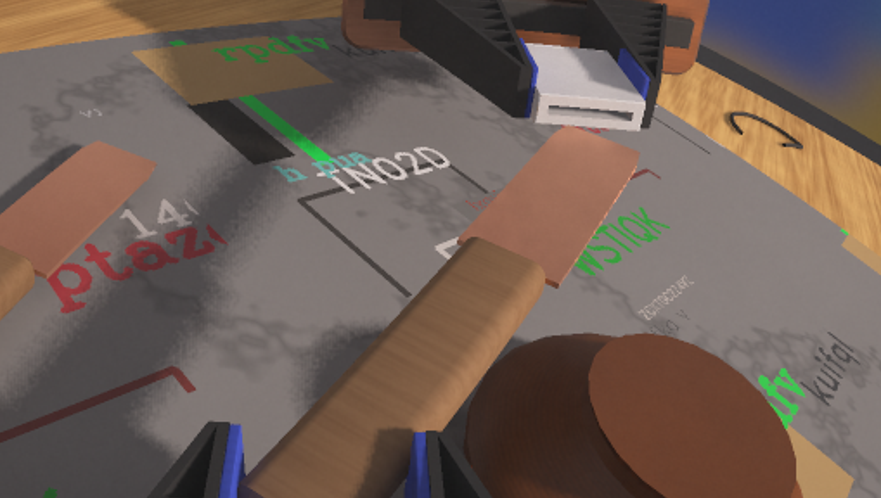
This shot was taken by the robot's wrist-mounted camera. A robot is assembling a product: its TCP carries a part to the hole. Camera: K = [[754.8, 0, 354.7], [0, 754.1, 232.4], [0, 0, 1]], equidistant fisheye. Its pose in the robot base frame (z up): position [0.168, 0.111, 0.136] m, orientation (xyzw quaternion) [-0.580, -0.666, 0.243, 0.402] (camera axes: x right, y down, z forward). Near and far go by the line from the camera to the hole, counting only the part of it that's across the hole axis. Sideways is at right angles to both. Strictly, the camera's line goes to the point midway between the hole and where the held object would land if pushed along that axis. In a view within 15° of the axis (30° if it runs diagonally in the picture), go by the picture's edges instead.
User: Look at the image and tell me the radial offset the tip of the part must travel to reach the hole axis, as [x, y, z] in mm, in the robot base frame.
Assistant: [0.0, -1.9, 2.4]
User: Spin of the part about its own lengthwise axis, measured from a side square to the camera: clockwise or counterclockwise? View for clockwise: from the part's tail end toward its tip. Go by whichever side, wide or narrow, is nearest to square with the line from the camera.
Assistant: counterclockwise
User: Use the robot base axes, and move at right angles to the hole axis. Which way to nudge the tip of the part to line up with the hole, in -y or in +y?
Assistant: -y
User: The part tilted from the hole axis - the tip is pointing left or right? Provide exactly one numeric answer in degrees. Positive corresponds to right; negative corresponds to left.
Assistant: +29
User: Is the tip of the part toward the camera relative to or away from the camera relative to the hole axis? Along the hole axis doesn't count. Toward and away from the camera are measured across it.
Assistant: away
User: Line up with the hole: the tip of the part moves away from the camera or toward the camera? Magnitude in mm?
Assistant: 3 mm toward
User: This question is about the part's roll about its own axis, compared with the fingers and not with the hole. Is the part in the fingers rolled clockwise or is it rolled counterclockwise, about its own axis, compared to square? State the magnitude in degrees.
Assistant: 2 degrees counterclockwise
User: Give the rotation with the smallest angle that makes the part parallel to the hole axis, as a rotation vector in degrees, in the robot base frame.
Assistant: [0, -12, 33]
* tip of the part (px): (603, 139)
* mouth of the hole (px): (591, 113)
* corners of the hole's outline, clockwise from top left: (549, 105), (633, 112), (631, 121), (547, 114)
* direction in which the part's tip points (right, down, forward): [0.57, -0.51, 0.64]
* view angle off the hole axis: 31 degrees
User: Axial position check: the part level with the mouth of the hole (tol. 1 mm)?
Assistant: no
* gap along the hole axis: 11 mm
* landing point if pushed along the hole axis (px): (593, 121)
